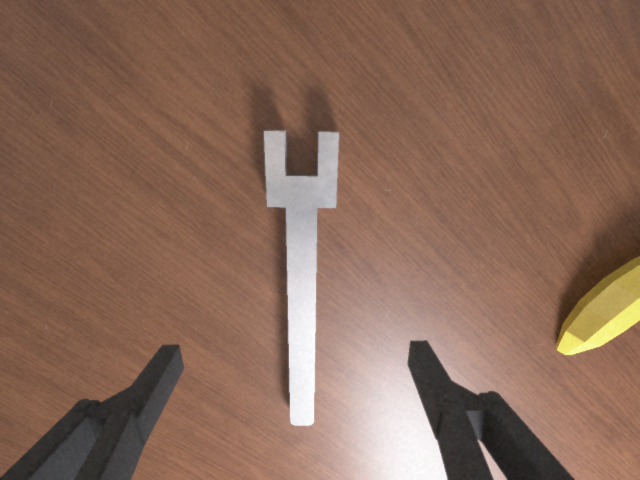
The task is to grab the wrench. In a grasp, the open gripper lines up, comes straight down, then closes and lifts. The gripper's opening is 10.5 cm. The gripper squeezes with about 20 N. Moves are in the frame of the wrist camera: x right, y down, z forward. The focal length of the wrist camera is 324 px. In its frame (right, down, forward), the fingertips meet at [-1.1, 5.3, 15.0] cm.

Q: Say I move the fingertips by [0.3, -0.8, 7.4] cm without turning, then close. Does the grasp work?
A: Yes

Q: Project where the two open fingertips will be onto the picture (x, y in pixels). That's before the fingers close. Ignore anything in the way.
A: [232, 306] and [384, 303]
